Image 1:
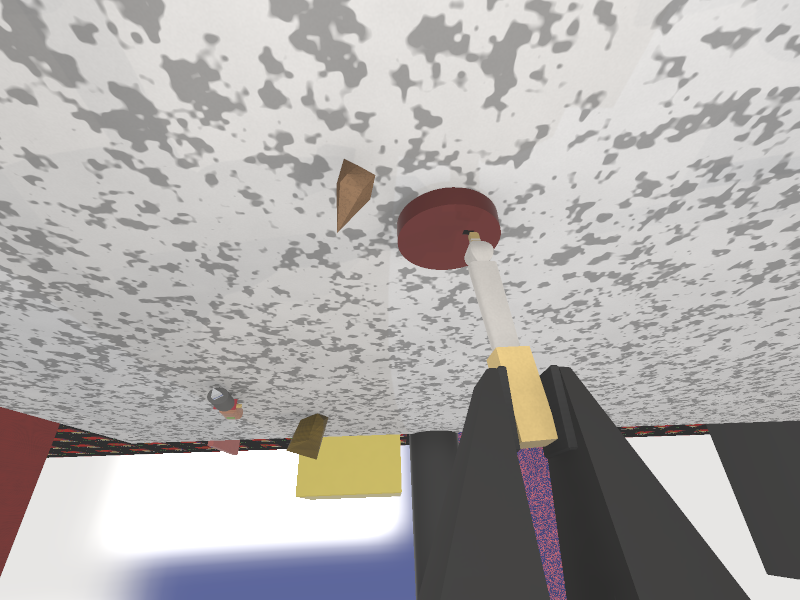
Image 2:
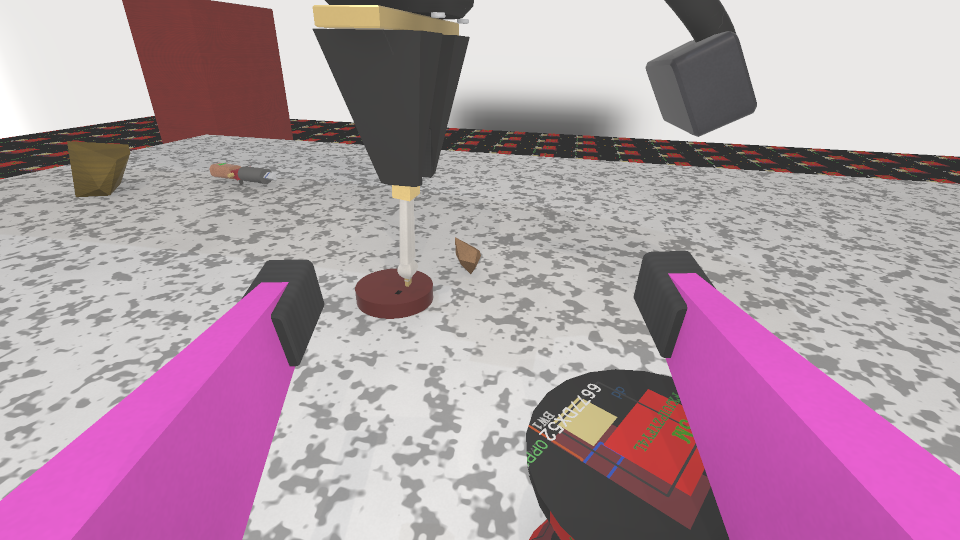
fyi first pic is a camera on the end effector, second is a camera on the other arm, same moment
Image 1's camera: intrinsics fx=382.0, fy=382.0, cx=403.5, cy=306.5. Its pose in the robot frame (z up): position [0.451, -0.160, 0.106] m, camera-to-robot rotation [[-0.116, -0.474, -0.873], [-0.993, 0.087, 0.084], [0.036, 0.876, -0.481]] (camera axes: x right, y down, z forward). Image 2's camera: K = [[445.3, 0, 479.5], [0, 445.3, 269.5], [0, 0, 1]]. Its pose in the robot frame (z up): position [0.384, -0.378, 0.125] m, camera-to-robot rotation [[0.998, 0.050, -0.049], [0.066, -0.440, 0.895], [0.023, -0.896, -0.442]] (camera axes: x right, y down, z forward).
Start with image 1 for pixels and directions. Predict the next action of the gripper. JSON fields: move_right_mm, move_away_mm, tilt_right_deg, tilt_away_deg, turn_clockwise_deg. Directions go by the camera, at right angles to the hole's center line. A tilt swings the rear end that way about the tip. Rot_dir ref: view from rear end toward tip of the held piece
{"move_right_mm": -1.7, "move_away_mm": 5.4, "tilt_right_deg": -5, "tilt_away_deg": 2, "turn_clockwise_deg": 0}

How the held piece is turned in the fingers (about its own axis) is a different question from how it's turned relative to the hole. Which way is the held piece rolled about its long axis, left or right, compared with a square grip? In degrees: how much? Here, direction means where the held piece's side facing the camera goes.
Can't tell exactly from this view: probably between 5° left and 30° right. A closer look or another angle would help.
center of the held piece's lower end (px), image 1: [472, 233]
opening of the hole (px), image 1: [468, 232]
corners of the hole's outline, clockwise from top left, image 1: [464, 230], [473, 230], [472, 234], [462, 234]
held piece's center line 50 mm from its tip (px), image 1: [507, 353]
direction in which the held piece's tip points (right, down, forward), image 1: [-0.12, -0.84, 0.53]
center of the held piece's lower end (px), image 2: [408, 285]
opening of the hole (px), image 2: [398, 292]
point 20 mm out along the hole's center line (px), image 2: [396, 258]
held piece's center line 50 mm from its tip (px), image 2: [406, 195]
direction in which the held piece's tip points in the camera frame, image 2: [-0.07, 0.85, 0.52]
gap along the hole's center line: 5.2 mm
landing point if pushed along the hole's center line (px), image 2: [408, 293]
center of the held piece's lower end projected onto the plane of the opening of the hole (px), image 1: [471, 222]
